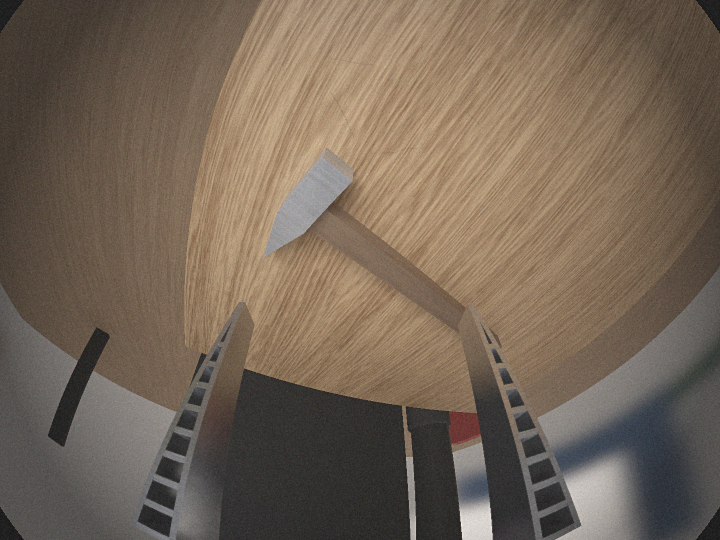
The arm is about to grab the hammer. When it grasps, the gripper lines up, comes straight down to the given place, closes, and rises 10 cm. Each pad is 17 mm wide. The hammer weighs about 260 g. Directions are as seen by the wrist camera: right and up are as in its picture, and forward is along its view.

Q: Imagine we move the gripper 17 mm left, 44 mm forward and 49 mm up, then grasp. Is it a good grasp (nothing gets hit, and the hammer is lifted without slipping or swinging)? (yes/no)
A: yes
